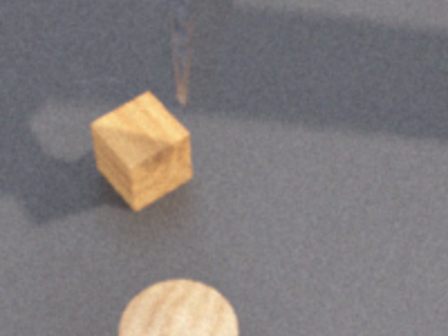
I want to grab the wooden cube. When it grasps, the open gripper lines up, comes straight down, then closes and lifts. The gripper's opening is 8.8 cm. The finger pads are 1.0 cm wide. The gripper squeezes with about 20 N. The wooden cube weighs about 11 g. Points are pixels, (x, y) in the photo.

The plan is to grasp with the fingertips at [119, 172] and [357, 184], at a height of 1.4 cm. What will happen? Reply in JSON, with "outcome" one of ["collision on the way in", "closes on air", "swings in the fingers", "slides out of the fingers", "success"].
{"outcome": "collision on the way in"}
